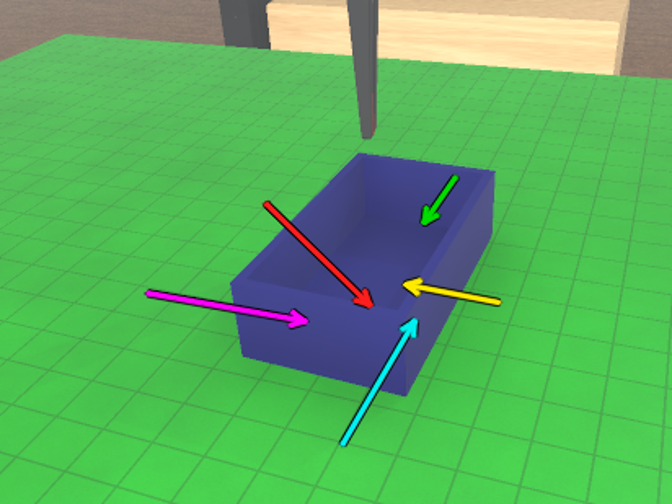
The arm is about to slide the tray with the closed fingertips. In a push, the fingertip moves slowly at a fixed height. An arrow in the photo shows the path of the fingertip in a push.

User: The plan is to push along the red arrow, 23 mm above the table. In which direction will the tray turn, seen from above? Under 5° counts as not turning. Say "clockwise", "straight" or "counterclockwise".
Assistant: counterclockwise
